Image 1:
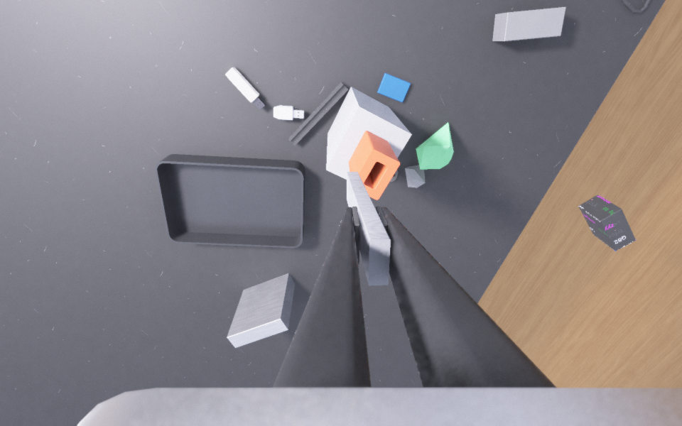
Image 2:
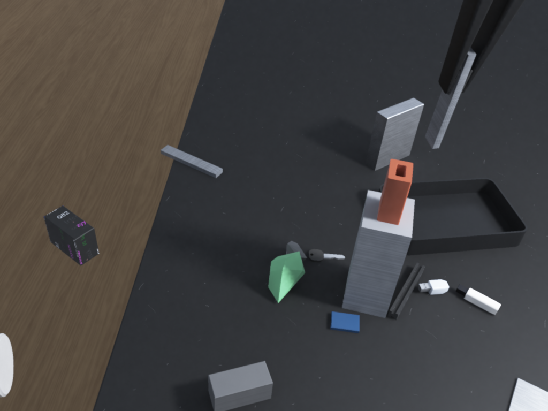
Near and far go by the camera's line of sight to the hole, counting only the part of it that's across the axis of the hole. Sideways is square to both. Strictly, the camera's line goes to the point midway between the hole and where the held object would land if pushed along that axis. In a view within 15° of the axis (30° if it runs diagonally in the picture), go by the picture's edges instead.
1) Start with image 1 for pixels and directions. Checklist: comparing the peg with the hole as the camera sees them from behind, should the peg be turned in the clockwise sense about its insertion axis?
Yes
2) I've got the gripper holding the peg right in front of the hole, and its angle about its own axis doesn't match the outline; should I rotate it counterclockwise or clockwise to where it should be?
Rotate it 27° clockwise.
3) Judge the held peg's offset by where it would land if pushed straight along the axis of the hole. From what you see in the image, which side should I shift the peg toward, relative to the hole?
The right
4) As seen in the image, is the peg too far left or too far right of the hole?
Too far left
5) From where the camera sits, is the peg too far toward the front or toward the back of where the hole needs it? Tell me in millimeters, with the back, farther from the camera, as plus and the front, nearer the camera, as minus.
-11.8 mm
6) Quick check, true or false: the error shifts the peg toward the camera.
True
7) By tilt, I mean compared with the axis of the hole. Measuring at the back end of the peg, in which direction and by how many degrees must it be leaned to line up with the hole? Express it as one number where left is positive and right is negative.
+4°
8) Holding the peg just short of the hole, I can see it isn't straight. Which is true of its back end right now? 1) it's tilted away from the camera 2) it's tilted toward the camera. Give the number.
2
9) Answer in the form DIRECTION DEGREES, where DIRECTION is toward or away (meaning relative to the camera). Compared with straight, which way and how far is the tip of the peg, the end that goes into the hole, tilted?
away 7
